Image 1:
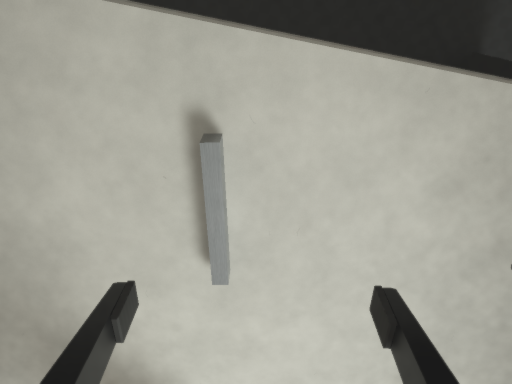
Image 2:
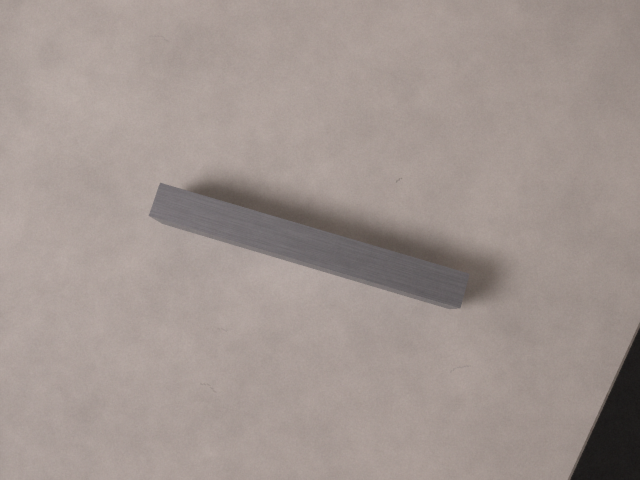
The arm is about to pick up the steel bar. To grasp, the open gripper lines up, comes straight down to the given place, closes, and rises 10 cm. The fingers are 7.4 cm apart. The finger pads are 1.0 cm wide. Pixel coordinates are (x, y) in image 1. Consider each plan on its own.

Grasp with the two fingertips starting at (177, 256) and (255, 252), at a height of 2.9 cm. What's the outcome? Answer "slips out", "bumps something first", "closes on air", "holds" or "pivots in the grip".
closes on air

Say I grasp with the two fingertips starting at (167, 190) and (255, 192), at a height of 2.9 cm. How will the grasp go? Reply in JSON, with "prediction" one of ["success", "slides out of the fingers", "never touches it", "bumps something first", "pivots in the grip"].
{"prediction": "never touches it"}

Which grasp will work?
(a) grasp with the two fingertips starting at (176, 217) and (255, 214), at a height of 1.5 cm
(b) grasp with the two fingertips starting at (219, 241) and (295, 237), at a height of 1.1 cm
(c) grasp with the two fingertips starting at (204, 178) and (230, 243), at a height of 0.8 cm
(a)
